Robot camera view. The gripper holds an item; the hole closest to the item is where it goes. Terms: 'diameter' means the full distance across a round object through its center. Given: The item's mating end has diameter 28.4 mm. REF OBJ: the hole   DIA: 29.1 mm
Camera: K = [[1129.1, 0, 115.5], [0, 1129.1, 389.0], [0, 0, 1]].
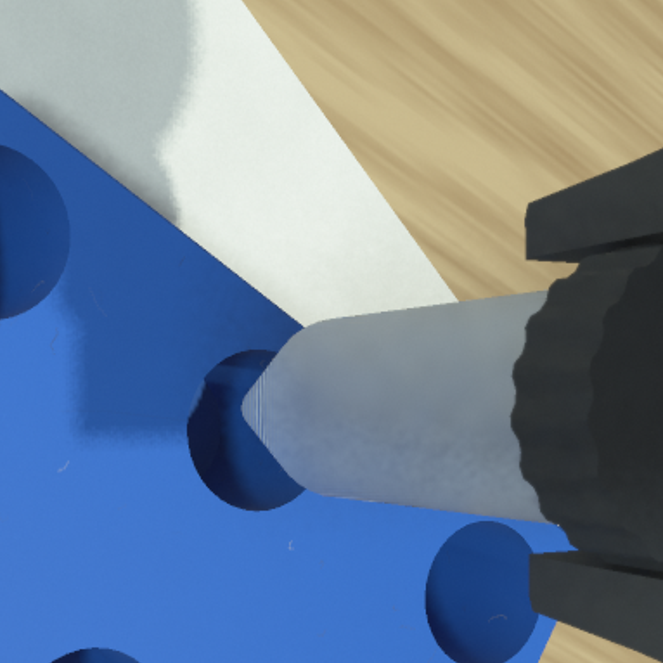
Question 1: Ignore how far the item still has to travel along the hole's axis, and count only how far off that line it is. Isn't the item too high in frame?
Yes

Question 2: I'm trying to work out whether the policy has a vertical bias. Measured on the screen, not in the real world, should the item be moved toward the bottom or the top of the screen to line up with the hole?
Bottom

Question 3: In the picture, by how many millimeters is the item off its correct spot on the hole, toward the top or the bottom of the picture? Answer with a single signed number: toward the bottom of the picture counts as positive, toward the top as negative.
-3.9 mm
